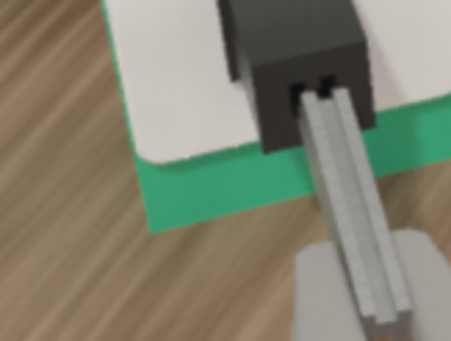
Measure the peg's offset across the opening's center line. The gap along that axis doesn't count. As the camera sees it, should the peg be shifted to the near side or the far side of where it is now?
the far side

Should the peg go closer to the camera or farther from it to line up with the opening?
Farther

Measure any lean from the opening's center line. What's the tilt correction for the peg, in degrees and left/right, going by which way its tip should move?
2° left

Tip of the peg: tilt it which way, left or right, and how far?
2° to the left

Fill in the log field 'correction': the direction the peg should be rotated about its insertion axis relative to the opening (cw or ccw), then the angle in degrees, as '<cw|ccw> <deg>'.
ccw 8

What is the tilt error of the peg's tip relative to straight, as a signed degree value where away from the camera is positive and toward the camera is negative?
-4°
